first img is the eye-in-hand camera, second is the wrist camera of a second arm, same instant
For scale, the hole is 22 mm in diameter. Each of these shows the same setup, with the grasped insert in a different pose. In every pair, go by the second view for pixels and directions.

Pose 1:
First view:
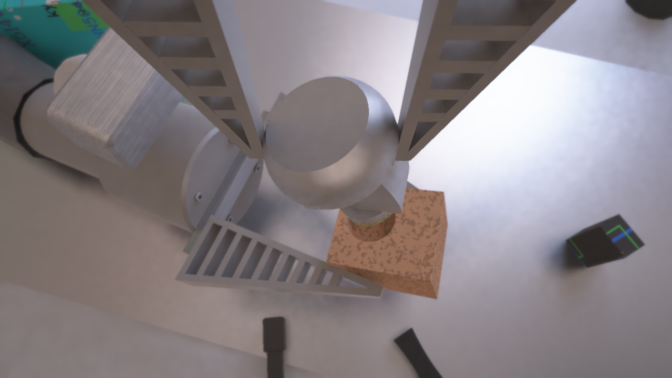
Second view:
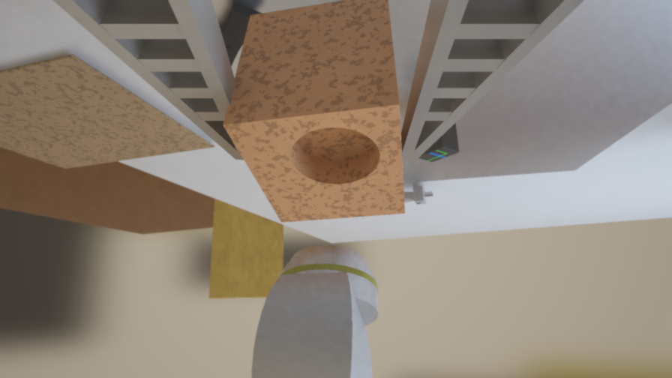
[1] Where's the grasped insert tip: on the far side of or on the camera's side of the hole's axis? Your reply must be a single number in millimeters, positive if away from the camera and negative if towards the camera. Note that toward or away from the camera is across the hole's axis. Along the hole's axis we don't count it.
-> 7.2
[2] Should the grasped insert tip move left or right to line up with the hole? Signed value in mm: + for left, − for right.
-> -0.8
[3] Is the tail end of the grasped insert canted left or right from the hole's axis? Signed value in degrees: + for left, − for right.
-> 2
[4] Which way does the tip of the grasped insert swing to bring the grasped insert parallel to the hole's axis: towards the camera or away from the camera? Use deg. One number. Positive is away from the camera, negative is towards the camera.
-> -4
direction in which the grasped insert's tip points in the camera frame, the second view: [0.04, -0.79, 0.61]
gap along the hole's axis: 24.5 mm

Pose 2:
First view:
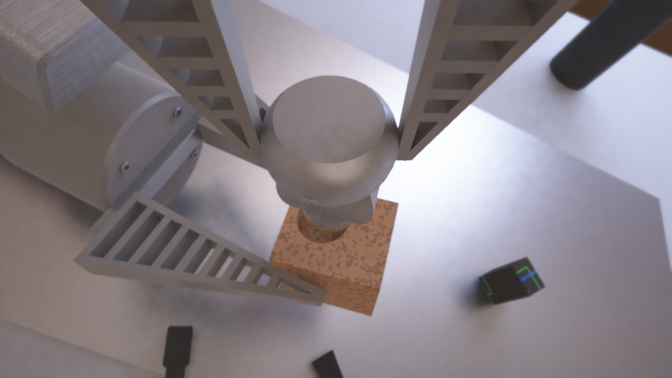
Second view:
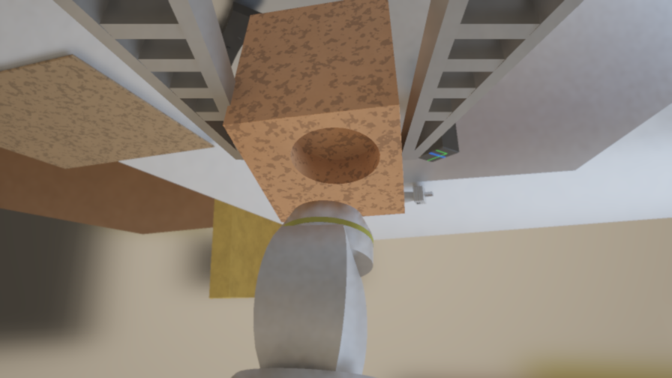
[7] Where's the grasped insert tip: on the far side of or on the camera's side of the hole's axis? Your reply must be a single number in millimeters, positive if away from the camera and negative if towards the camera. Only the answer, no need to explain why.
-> 5.0
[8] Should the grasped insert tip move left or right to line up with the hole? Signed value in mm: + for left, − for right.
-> -1.5
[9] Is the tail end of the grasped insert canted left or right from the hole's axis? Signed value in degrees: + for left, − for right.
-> 2
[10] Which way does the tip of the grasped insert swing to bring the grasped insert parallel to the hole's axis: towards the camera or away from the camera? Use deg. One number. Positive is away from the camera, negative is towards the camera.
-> 1
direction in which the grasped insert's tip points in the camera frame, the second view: [0.06, -0.84, 0.55]
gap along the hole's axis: 14.2 mm

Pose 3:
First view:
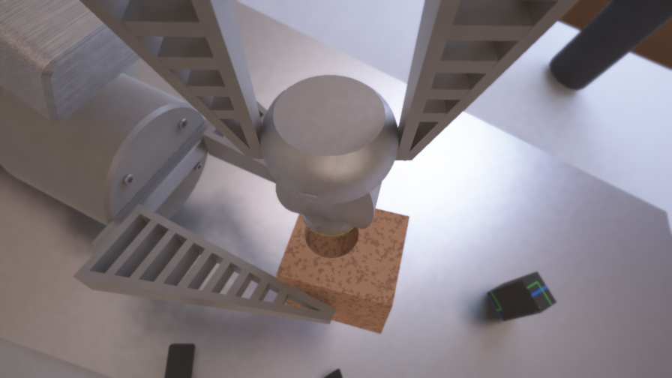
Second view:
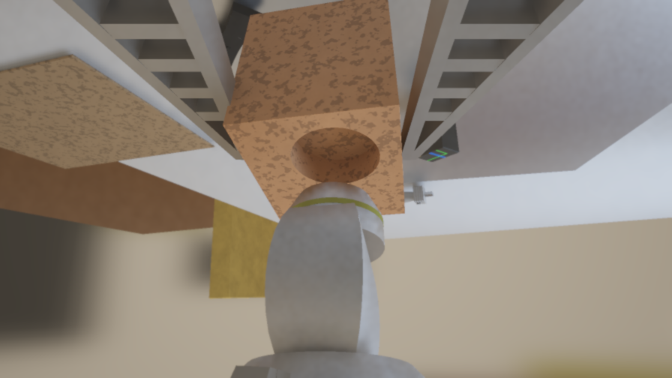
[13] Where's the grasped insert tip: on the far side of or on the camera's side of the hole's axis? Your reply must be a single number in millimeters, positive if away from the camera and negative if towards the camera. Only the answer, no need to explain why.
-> 0.0
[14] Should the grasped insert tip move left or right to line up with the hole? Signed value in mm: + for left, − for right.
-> 0.0
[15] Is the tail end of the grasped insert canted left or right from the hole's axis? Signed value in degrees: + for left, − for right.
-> 0
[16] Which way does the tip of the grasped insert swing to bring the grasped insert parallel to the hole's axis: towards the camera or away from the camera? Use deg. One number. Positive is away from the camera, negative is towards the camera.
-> 0
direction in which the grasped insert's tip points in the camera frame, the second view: [0.02, -0.83, 0.56]
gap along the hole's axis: 12.9 mm

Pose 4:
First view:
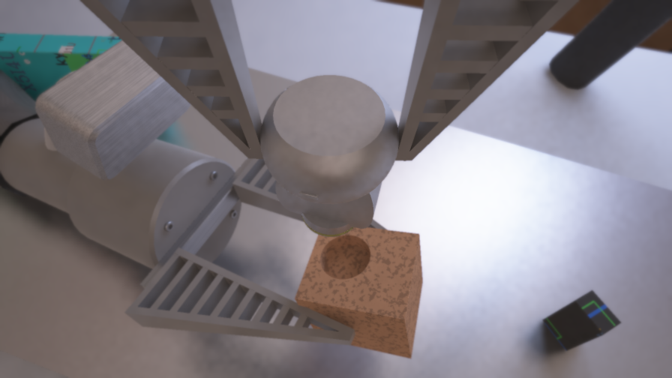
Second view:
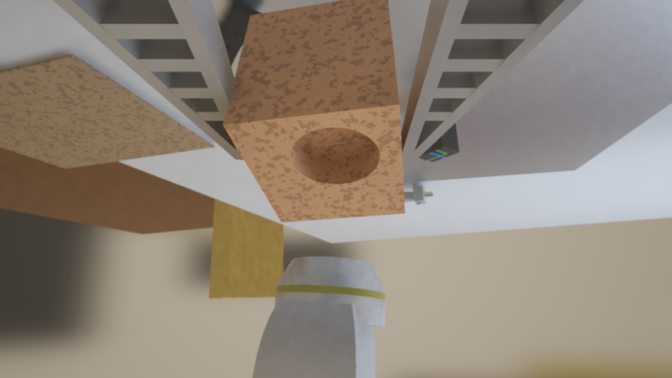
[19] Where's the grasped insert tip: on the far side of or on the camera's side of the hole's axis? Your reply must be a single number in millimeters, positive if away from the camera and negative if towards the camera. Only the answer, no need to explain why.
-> -0.1
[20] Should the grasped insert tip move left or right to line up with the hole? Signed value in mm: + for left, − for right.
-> 0.0
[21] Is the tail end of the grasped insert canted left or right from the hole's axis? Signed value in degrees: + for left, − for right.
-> 2
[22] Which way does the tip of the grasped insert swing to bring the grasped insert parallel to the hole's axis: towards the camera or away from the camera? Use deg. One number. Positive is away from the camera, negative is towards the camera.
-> 14
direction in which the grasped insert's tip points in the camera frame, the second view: [0.06, -0.94, 0.34]
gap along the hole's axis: 27.7 mm
